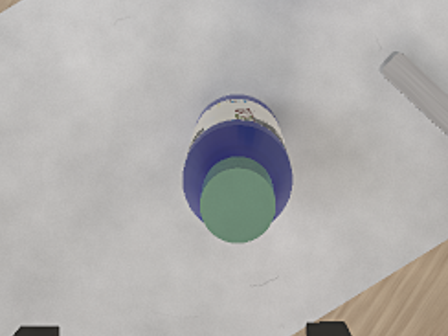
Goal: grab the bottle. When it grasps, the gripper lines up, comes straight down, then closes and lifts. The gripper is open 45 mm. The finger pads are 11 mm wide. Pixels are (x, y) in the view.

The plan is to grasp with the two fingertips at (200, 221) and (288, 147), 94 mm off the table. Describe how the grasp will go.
It's held firmly, and lifts cleanly.
